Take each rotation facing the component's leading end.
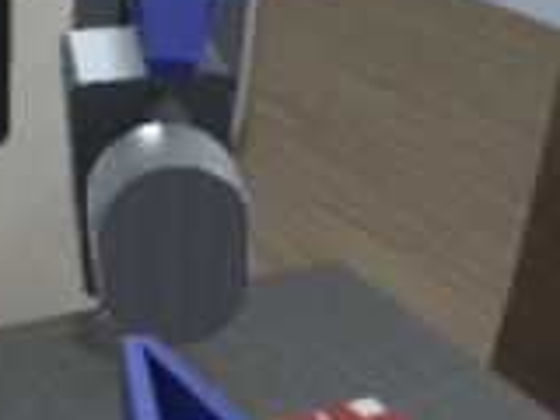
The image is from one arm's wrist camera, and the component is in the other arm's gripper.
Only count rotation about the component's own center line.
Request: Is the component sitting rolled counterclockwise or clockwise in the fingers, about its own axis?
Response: counterclockwise
